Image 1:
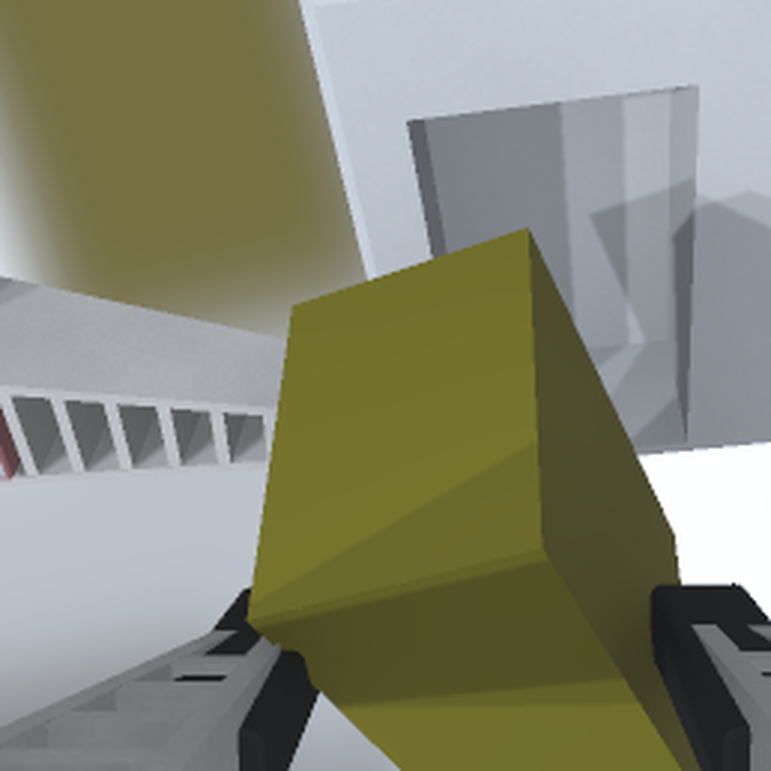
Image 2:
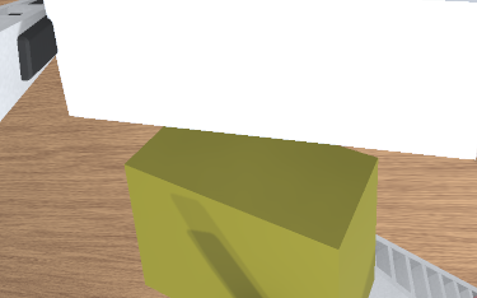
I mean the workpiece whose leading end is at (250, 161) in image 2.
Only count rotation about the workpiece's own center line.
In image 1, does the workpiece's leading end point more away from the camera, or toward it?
away

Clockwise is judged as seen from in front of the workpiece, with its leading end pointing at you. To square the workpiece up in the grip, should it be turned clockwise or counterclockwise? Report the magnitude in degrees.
22° counterclockwise

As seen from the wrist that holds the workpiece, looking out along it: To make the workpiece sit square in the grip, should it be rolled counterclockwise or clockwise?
clockwise

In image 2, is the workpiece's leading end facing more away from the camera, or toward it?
toward

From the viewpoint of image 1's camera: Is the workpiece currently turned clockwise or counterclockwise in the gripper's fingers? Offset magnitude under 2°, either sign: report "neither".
counterclockwise
